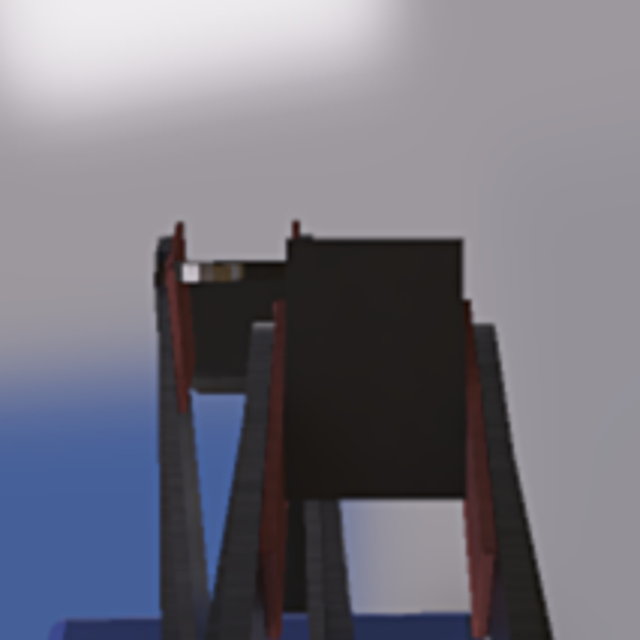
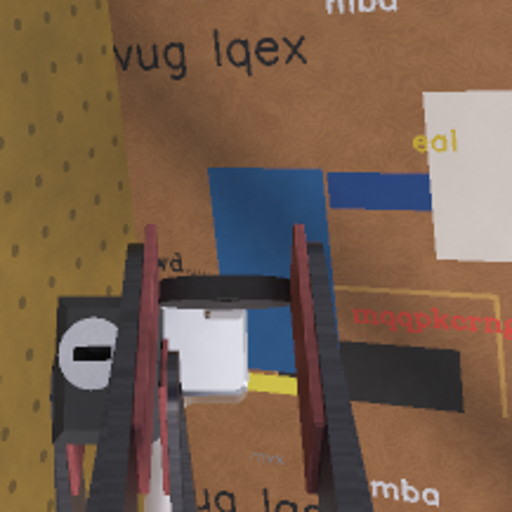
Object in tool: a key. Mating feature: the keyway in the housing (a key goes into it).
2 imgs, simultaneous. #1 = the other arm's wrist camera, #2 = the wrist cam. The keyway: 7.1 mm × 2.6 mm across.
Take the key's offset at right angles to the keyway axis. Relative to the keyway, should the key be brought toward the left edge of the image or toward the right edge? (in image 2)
It should be brought toward the left edge.

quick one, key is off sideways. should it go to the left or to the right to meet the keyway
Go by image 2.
to the left

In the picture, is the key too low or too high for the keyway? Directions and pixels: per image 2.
It's too high in the picture.
